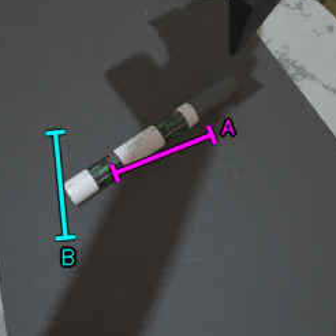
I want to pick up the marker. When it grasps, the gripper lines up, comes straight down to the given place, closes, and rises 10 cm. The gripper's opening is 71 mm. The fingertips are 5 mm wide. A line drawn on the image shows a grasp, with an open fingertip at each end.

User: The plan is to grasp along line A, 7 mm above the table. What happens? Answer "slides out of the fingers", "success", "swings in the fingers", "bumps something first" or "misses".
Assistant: bumps something first
